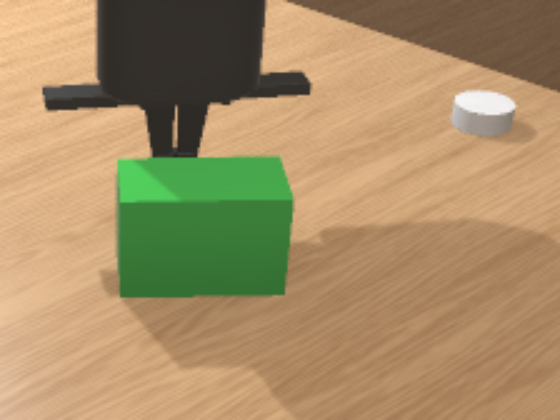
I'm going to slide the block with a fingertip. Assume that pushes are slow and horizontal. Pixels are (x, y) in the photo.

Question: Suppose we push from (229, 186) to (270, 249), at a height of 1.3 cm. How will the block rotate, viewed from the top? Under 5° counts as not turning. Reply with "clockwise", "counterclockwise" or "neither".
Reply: clockwise
